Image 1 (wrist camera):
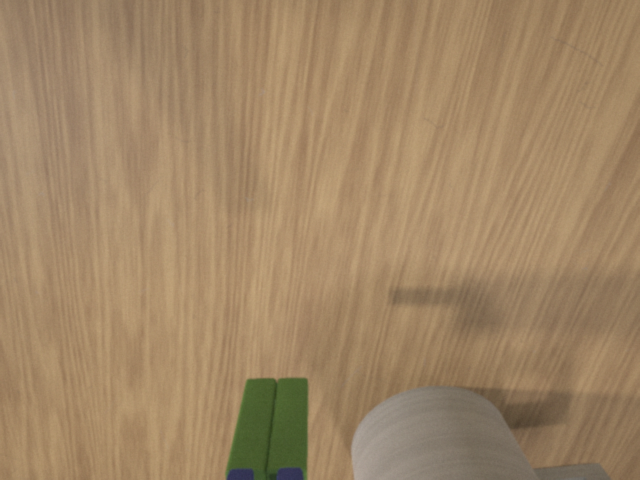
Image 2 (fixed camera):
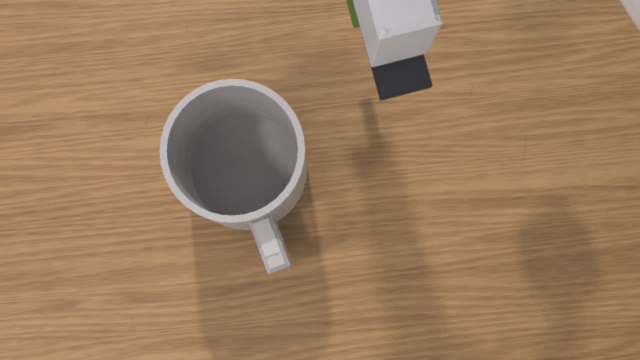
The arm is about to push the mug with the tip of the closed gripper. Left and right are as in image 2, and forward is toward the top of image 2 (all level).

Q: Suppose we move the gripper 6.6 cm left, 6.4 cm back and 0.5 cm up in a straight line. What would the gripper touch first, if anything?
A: The mug
